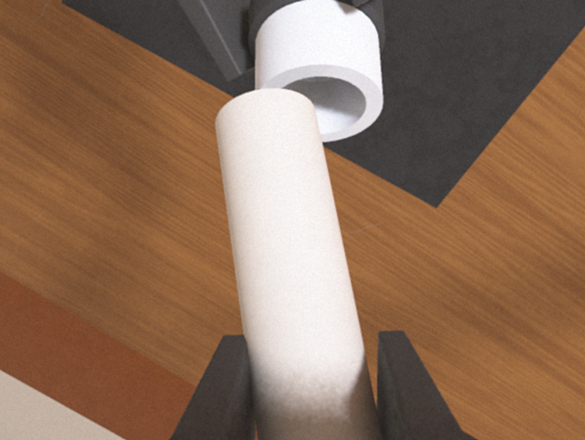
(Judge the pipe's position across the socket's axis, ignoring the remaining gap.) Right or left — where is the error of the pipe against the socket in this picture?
Left
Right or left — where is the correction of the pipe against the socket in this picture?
Right
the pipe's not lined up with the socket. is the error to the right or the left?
to the left
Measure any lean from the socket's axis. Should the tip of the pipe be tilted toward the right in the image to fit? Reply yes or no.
yes
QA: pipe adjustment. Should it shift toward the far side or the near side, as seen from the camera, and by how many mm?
Far side, 8 mm
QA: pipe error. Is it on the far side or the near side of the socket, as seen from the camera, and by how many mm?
Near side, 8 mm
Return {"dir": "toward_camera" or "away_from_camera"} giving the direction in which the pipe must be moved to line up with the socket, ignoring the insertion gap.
{"dir": "away_from_camera"}
